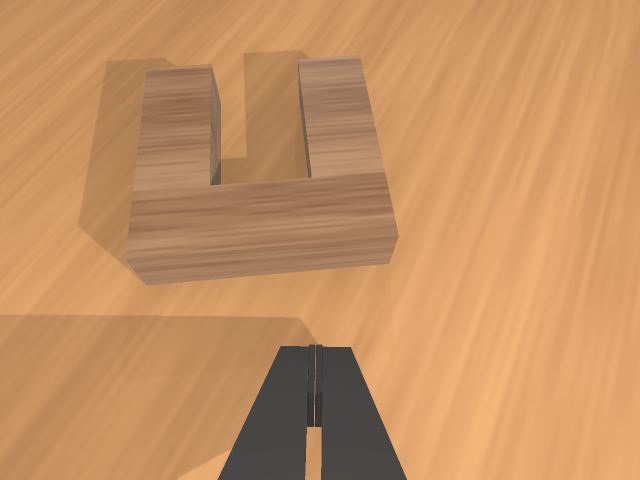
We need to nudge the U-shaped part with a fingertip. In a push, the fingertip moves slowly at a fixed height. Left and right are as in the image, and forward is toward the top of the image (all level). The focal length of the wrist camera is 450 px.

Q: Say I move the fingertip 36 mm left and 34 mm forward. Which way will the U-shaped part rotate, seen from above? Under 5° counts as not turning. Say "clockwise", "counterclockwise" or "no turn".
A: clockwise
